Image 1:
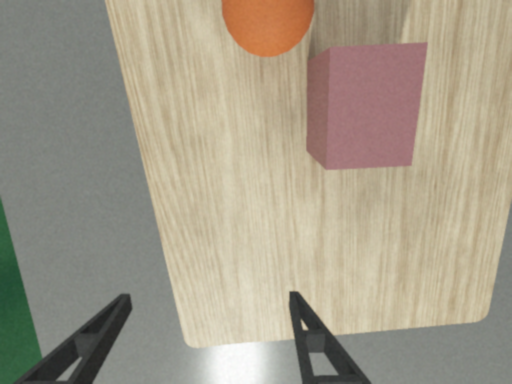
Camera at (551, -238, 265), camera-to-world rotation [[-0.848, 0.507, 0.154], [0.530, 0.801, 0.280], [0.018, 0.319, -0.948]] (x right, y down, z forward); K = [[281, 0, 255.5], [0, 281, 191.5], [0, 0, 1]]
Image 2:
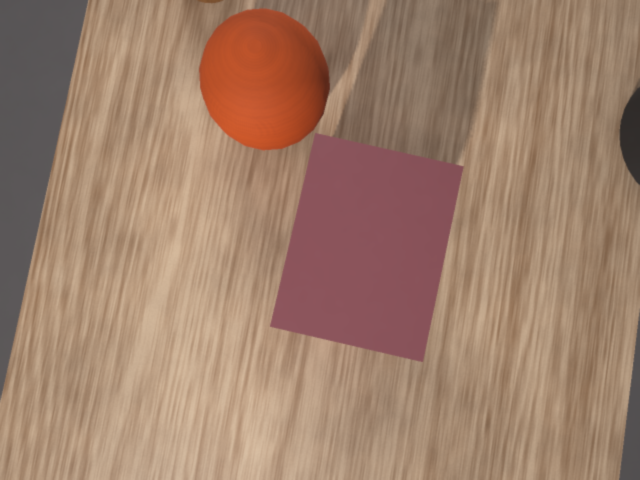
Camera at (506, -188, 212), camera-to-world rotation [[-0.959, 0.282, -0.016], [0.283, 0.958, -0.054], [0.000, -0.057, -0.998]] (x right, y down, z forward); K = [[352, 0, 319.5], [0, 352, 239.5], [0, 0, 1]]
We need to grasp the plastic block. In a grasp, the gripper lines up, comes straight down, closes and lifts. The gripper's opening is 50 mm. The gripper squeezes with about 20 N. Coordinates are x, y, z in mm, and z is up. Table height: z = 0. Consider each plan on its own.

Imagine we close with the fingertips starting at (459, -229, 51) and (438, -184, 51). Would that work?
No.

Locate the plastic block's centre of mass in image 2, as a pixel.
(357, 248)

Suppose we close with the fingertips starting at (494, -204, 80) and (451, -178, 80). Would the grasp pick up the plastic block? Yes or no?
No
